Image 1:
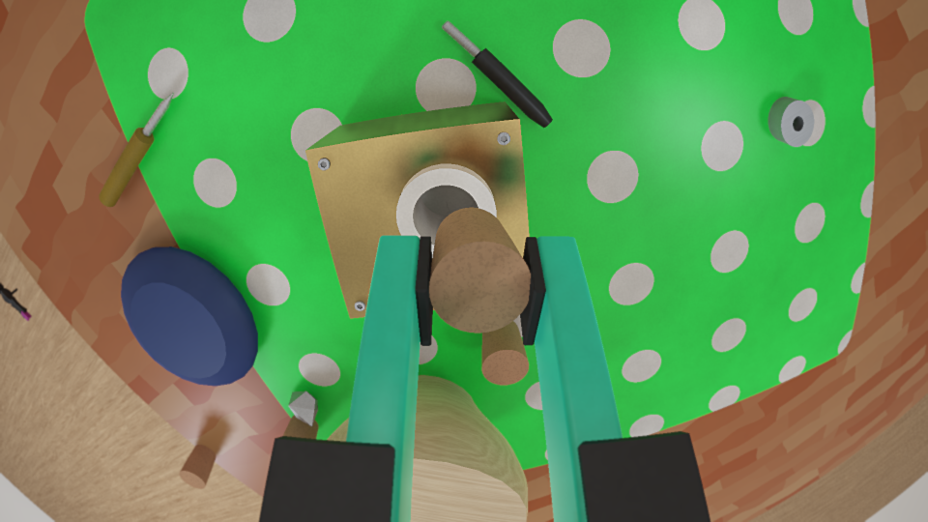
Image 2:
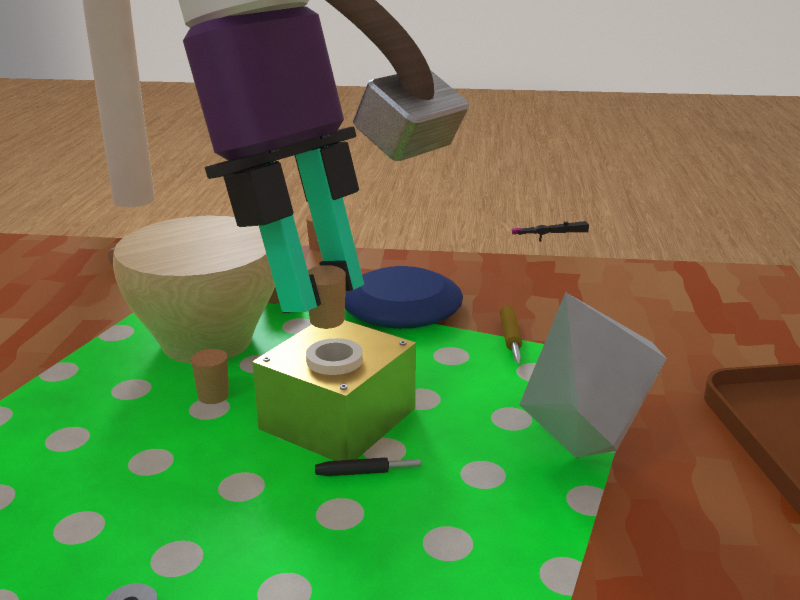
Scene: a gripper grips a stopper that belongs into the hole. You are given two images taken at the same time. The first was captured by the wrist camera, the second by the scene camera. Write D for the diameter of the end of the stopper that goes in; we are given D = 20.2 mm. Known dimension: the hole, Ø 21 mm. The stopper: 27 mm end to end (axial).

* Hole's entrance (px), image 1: (446, 217)
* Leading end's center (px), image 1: (470, 240)
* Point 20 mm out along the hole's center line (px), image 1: (444, 244)
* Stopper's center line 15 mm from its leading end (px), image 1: (475, 264)
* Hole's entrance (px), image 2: (334, 351)
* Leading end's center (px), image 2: (327, 319)
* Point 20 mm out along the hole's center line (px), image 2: (333, 319)
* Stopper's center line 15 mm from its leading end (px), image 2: (325, 295)
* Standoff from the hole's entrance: 24 mm
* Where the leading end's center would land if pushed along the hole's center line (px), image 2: (328, 358)
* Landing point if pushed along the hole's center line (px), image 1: (468, 209)
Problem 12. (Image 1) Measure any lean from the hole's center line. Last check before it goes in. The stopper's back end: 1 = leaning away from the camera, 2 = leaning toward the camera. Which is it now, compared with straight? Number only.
2
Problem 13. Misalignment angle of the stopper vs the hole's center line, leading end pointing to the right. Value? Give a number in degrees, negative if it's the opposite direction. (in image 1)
-3
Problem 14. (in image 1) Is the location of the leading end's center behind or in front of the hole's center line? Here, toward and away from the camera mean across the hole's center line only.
In front
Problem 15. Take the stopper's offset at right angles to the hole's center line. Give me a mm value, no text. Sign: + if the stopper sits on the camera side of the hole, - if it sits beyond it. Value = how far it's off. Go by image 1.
3
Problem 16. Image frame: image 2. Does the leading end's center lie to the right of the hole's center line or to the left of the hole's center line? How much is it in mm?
3 mm left
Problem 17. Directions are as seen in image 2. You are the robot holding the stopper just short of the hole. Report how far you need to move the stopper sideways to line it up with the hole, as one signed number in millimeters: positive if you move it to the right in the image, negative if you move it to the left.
+3 mm
